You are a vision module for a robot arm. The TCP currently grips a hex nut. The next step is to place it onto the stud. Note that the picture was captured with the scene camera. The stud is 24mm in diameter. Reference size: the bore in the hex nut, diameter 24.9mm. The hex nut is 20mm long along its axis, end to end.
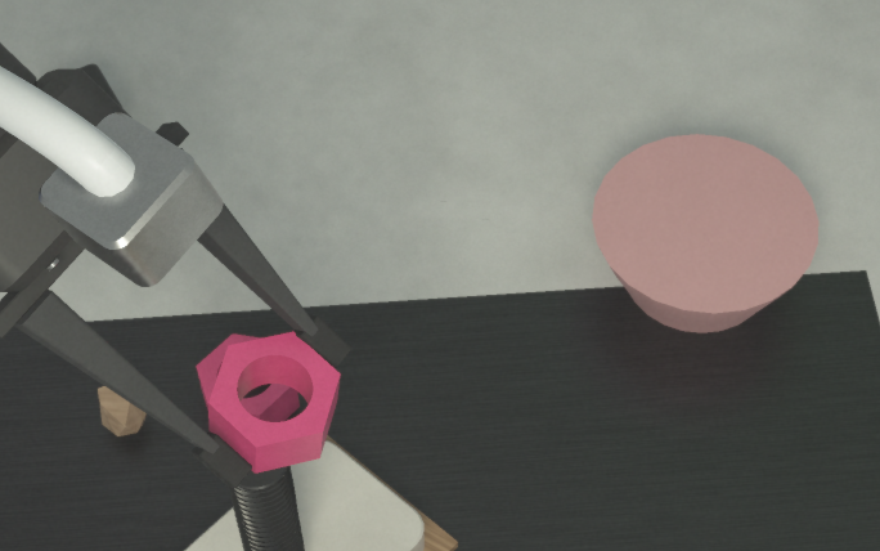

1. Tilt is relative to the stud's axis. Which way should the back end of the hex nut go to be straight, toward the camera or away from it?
Away from the camera, by 6.4°.

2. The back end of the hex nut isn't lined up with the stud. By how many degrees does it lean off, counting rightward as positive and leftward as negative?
+5.7°

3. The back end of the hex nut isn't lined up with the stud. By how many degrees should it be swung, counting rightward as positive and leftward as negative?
-5.7°

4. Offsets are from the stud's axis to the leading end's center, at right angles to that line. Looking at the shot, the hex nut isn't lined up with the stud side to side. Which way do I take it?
Left

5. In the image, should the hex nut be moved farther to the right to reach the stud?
No

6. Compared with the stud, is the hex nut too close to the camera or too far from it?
Too close

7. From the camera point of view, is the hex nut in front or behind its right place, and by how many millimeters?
In front, 10.4 mm

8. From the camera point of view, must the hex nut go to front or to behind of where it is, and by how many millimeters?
To behind, 10.4 mm
